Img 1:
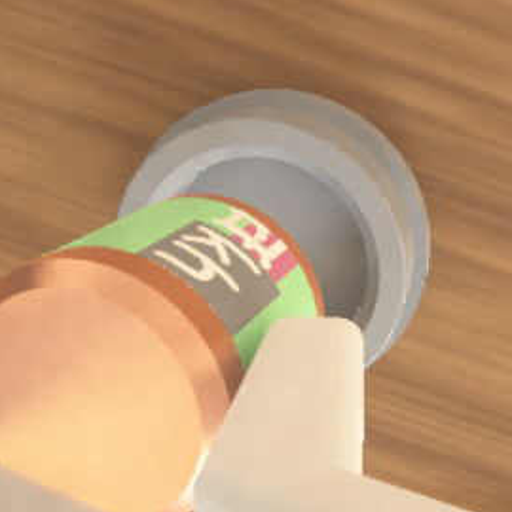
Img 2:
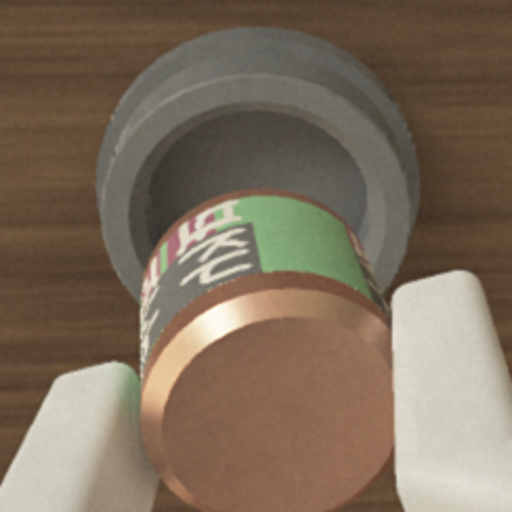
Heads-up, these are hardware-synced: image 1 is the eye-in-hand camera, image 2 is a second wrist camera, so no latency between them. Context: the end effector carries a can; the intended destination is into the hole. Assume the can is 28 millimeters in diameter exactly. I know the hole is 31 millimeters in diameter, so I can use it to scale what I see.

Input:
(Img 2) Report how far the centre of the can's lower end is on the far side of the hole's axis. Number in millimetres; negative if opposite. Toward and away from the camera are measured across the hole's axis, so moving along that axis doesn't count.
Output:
+1.0
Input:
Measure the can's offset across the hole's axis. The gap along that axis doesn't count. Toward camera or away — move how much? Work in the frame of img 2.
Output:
1.0 mm toward the camera.
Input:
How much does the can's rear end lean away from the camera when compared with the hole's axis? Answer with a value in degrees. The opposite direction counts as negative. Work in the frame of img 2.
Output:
-2.9
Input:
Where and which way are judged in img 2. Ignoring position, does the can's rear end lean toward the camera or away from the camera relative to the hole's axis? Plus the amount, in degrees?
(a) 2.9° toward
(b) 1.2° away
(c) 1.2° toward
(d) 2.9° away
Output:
a
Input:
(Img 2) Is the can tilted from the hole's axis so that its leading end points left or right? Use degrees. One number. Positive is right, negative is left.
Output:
-6.2
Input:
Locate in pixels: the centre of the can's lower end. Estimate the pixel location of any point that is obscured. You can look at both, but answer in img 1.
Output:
[221, 301]
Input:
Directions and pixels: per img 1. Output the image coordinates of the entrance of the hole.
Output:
[256, 269]
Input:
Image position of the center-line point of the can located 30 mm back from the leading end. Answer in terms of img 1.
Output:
[82, 409]
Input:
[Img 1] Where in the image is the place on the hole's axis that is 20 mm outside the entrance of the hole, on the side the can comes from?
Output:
[211, 319]
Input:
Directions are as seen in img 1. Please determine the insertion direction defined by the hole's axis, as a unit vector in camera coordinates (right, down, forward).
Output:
[0.12, -0.34, 0.93]
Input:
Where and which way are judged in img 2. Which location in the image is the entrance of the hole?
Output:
[258, 221]
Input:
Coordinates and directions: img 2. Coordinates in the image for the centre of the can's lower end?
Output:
[257, 286]
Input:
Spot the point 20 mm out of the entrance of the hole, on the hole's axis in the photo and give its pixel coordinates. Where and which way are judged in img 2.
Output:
[254, 294]
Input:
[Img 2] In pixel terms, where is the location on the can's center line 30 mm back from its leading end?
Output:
[283, 421]
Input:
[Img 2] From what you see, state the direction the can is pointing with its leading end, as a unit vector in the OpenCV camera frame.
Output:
[-0.20, -0.36, 0.91]
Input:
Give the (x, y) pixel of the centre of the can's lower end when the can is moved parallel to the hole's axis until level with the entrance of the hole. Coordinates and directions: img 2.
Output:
[260, 228]
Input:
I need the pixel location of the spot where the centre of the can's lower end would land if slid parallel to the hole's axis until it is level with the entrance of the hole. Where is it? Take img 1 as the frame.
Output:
[257, 262]
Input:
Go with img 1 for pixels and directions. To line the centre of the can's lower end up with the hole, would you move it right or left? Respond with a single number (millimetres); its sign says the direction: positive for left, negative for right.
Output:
+0.1
